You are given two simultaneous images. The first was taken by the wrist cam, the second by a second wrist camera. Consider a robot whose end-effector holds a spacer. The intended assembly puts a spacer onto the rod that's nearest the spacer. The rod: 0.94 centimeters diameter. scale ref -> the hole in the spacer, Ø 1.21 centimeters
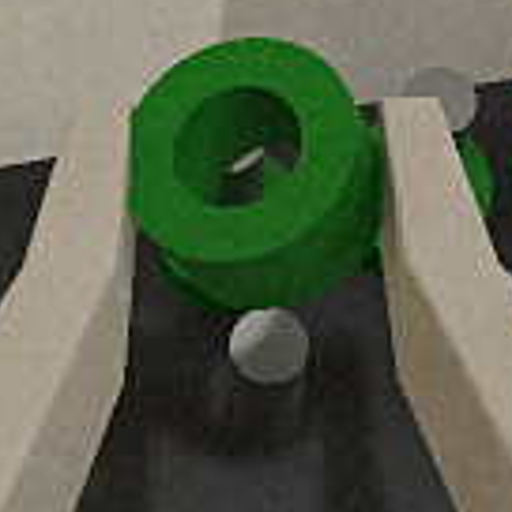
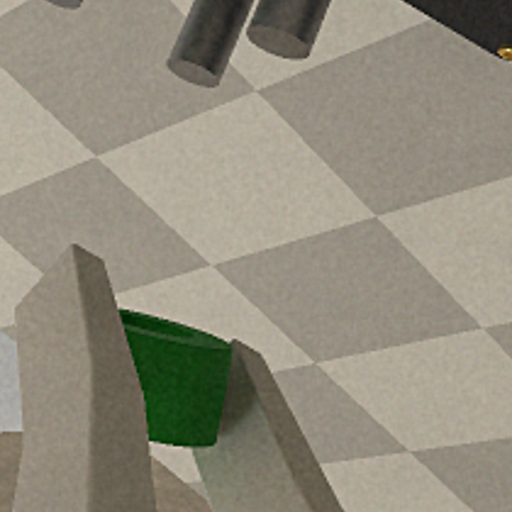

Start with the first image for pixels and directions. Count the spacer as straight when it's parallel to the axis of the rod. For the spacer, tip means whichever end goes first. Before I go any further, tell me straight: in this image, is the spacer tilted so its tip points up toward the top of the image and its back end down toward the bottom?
No

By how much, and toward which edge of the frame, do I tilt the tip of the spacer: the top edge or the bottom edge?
5.4° toward the top edge

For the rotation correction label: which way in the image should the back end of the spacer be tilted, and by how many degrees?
Right, 17.3°

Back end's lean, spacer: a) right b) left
b

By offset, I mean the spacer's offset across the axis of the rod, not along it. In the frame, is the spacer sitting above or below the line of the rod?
Above

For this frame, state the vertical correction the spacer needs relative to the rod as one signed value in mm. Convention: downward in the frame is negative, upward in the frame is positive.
-3 mm
